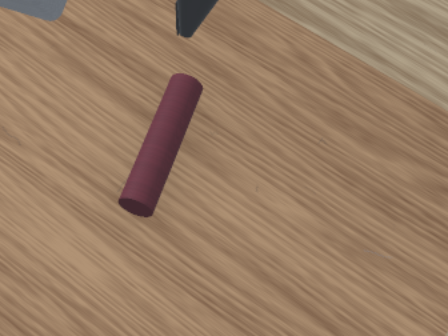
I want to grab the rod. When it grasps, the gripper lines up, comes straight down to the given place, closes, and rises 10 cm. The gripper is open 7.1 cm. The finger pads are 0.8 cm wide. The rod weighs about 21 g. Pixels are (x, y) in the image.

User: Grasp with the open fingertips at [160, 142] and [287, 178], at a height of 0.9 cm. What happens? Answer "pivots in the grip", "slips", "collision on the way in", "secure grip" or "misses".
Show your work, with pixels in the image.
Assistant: Way in: a finger hits the rod at [156, 139].
Answer: collision on the way in
